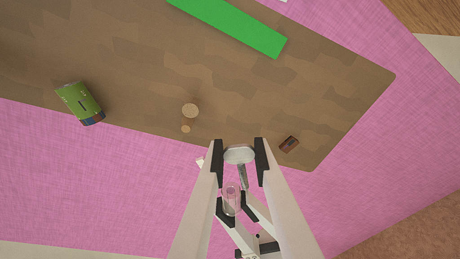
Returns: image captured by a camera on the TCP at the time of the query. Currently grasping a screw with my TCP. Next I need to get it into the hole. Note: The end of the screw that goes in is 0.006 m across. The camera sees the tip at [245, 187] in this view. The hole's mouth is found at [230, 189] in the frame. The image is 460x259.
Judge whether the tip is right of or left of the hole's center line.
right

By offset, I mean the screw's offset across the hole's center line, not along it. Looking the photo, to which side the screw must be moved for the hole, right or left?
Left

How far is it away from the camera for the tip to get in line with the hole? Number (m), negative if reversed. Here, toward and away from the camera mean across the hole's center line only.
0.000

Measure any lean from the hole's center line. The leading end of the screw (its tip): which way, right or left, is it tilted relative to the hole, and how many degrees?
Right, 6°

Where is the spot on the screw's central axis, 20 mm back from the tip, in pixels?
[242, 170]

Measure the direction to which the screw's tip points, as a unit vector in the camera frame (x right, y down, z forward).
[0.17, 0.81, 0.56]

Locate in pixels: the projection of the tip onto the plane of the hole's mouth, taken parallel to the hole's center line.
[245, 188]

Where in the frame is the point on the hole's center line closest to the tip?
[230, 188]
